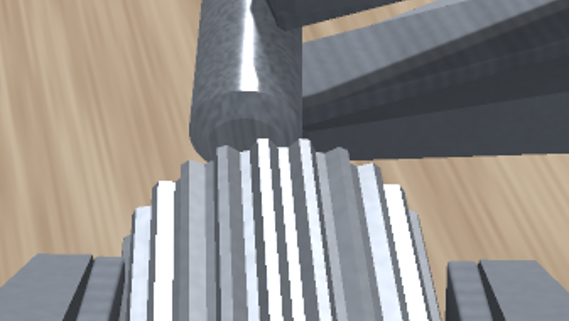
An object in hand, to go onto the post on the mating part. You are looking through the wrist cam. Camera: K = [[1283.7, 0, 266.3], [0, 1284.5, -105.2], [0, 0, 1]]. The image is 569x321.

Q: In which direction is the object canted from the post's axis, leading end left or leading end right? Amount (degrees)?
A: left, 4°

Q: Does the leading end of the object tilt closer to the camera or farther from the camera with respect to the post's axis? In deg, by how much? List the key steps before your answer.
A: If it were straight, the object would be seen about 49° from end-on
It's seen about 44° from end-on
Its back end leans 49 - 44 = 5° closer to the camera, so its leading end points farther from the camera
Answer: farther, 5°

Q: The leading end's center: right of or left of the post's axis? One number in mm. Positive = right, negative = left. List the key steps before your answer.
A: Leading end at [273, 257], post at [245, 146]
Gap along the axis ≈ 10.8 mm
Pushed straight on, it lands at [275, 146]
Its miss has a component of 30.1 px right
Scale that way ≈ 13.01 px/mm
Offset = 30.1 / 13.01 = 2.3 mm
Answer: +2.3

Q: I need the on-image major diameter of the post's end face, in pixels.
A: 77 px

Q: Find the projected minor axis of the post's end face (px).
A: 55 px

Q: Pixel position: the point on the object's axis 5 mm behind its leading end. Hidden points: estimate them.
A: [277, 311]

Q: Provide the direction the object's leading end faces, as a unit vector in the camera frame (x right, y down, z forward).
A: [-0.05, -0.47, 0.88]
